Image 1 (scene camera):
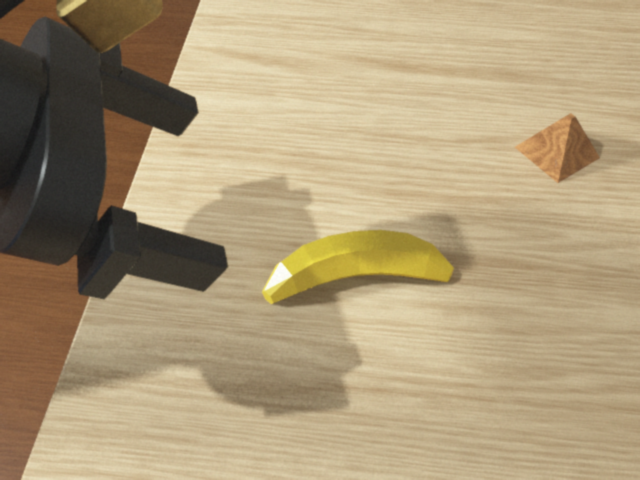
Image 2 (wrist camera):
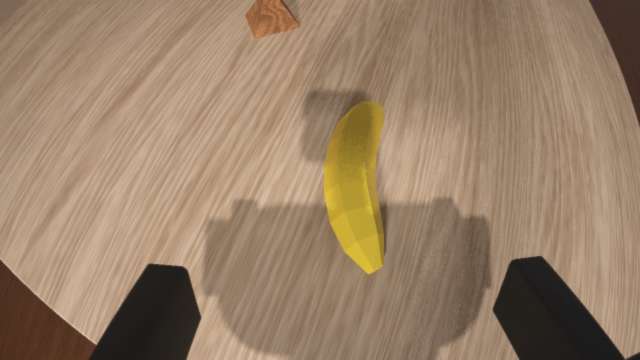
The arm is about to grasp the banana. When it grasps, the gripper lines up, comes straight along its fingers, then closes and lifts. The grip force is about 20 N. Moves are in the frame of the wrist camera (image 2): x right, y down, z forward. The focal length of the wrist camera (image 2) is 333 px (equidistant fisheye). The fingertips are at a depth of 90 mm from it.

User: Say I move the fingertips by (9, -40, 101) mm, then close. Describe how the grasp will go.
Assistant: It's held firmly, and lifts cleanly.

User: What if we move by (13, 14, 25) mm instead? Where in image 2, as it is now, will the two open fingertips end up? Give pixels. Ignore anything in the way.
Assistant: (257, 306) and (492, 295)

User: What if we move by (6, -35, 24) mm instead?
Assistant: (232, 175) and (483, 174)

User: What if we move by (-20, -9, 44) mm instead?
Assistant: (188, 236) and (404, 236)

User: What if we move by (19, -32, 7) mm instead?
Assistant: (262, 182) and (539, 181)
